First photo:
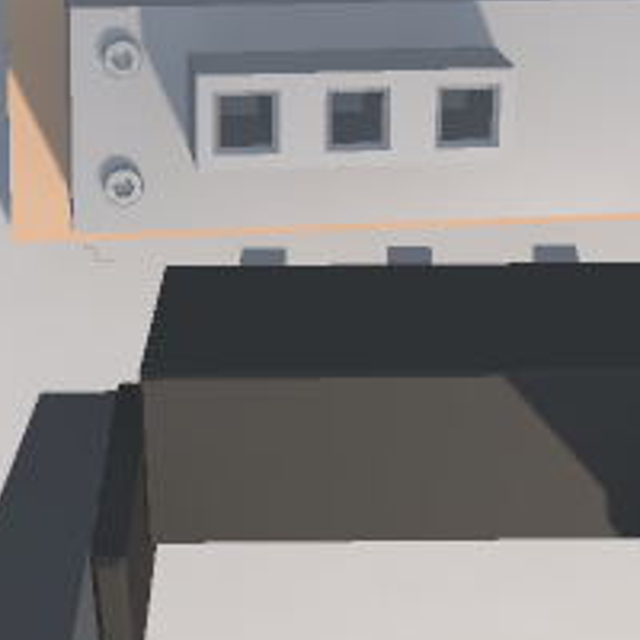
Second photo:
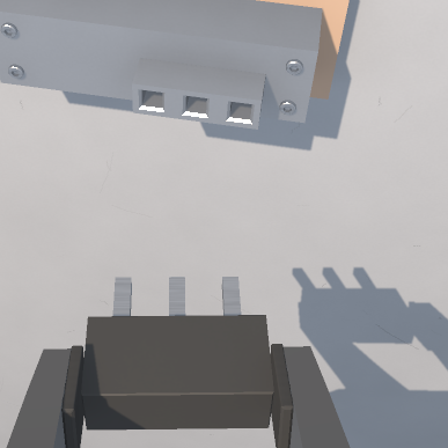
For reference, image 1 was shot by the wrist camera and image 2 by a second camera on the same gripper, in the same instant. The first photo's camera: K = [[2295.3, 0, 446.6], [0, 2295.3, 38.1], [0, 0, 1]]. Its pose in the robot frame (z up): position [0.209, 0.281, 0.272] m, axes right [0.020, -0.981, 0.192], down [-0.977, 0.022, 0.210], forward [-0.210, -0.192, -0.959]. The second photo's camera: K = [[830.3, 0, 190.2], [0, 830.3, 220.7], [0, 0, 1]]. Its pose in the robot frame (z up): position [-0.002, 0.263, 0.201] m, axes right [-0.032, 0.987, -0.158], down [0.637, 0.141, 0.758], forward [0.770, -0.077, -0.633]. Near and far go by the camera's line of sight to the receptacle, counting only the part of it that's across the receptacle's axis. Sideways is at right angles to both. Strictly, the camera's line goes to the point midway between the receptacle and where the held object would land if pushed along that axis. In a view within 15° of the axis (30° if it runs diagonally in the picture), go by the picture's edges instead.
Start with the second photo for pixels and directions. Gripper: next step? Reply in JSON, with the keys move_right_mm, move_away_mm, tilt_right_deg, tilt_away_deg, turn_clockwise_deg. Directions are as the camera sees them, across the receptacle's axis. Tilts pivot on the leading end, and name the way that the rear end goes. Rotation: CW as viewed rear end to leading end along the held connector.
{"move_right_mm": -4.7, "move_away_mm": -1.2, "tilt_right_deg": -9, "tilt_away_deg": 6, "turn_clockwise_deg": 2}
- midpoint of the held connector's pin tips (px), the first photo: [409, 266]
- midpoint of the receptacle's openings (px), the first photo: [358, 119]
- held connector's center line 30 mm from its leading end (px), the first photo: [410, 434]
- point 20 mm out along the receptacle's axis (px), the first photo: [389, 168]
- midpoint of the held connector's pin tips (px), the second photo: [176, 282]
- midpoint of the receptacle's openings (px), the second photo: [195, 106]
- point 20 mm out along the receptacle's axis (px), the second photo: [183, 160]
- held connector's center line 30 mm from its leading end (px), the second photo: [177, 396]
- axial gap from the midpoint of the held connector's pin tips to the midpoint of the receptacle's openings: 56.2 mm
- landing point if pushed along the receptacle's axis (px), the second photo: [212, 113]
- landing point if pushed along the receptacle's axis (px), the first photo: [316, 105]
